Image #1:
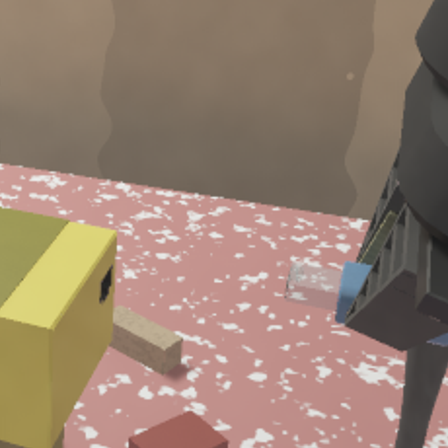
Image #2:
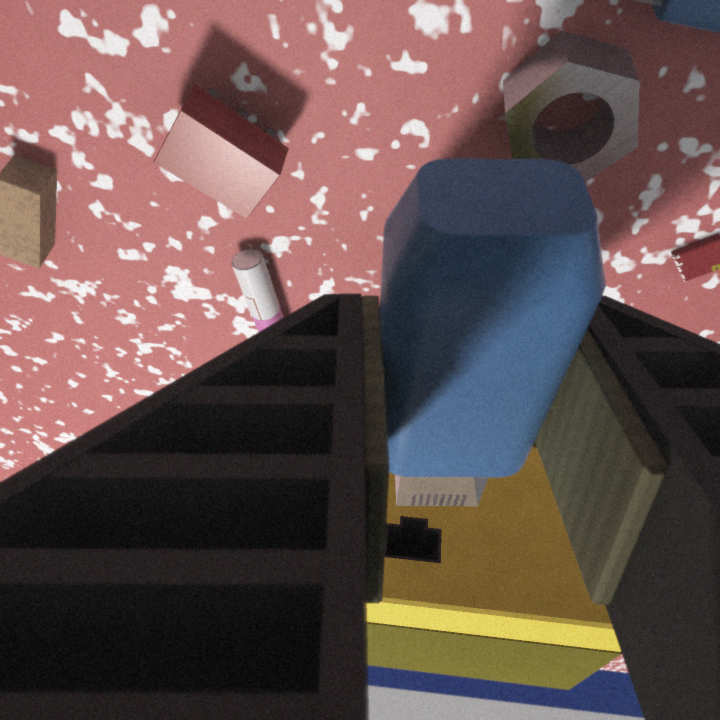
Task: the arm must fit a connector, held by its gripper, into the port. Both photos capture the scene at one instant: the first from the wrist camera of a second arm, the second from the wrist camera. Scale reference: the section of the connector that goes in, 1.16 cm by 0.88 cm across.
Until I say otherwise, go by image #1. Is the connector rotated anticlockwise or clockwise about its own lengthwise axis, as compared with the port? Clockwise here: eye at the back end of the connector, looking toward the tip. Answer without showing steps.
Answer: anticlockwise

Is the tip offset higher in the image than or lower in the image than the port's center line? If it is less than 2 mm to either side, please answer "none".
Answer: higher

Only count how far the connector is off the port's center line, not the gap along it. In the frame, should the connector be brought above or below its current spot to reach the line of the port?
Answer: Below

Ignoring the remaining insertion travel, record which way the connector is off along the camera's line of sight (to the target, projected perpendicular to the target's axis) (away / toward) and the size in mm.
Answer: Toward, 6.9 mm

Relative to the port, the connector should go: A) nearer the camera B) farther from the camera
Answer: B

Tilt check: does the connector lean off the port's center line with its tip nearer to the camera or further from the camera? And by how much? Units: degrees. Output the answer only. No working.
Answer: 0.0°

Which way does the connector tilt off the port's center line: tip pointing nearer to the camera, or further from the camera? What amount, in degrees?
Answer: 0.0°

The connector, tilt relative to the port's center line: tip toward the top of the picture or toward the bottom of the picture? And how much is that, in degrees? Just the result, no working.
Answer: 0.0°
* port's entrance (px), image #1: [106, 283]
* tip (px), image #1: [288, 280]
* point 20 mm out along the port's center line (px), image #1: [164, 296]
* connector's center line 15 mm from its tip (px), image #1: [339, 291]
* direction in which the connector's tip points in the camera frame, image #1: [-0.92, -0.15, 0.36]
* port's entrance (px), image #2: [412, 542]
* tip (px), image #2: [434, 485]
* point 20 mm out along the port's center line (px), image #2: [420, 506]
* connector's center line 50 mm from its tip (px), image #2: [501, 203]
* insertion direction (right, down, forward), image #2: [-0.01, 0.61, 0.79]
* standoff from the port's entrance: 57.5 mm
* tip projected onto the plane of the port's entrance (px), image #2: [406, 604]
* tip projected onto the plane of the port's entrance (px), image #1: [108, 245]

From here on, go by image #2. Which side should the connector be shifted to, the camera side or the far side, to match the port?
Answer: The far side, 14.2 mm.

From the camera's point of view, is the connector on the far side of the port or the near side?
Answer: The near side
